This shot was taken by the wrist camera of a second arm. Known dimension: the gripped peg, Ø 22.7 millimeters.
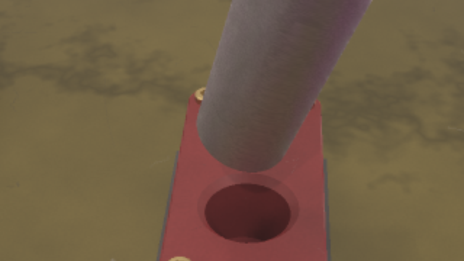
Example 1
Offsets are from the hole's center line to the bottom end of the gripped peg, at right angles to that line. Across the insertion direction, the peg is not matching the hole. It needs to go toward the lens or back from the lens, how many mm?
Toward the lens, 3.5 mm.
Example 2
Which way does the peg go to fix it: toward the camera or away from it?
Toward the camera, 3.5 mm.
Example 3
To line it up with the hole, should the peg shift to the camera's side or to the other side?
the camera's side
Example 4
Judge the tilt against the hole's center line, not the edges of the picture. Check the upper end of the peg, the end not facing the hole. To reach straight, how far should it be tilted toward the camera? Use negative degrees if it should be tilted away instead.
-15°
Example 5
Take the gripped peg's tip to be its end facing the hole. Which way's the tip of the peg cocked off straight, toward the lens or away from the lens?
Away
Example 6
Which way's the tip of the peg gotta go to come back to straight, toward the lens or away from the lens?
Toward
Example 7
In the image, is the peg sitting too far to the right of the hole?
No
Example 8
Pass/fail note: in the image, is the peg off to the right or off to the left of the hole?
Off to the left
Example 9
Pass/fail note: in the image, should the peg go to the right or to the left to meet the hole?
To the right
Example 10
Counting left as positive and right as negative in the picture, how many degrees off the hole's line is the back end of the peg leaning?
-15°
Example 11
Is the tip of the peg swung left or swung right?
It's swung left.
